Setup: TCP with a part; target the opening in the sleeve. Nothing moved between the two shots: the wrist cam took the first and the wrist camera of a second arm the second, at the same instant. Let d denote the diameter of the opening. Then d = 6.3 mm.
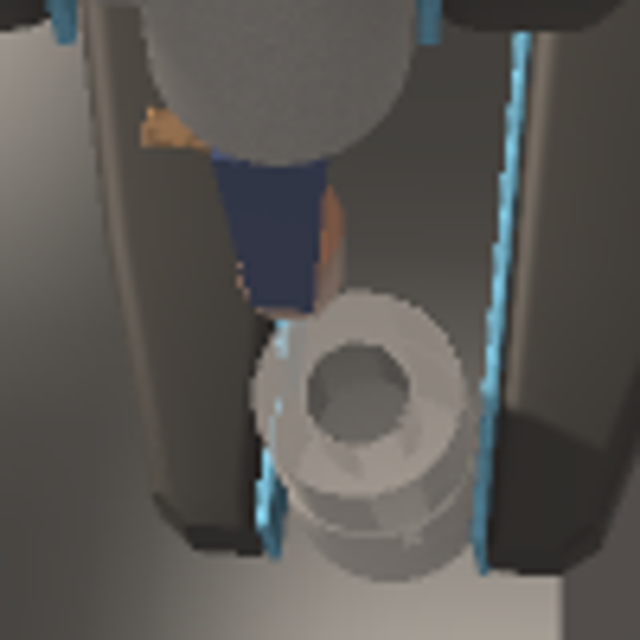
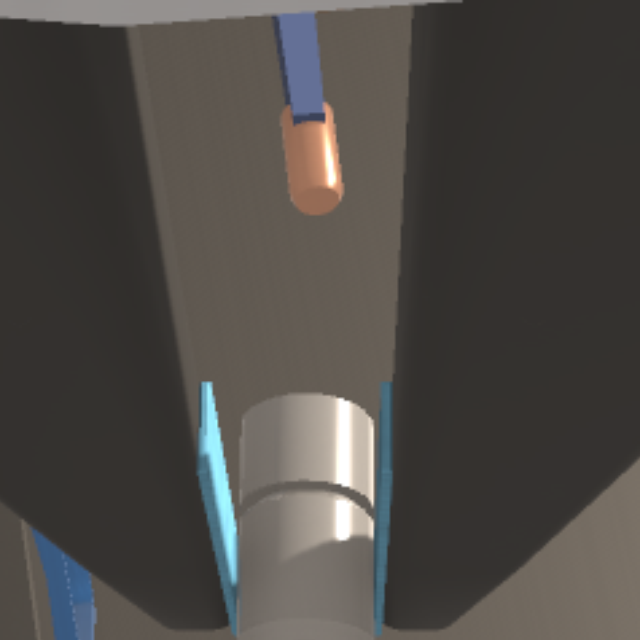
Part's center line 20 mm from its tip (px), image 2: [298, 51]
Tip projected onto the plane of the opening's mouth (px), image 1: [343, 410]
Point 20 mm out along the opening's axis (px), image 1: [321, 294]

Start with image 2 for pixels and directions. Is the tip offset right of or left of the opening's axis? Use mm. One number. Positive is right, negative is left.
0.8

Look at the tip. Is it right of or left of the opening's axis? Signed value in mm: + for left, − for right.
-0.8

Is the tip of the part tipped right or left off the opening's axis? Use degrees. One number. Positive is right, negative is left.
6
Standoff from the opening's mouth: 26.7 mm
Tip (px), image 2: [317, 200]

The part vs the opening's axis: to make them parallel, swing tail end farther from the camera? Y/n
No

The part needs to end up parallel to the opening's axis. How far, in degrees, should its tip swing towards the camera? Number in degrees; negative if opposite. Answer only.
-3
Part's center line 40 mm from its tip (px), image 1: [280, 50]
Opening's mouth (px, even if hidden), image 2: [307, 426]
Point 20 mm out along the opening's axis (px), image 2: [309, 249]
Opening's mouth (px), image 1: [358, 393]
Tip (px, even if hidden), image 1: [291, 275]
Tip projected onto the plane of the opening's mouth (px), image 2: [315, 431]

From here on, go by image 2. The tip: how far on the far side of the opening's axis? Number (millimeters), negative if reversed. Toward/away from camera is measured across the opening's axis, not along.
1.1

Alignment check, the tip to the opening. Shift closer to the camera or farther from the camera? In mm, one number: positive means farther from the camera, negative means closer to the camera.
-1.1
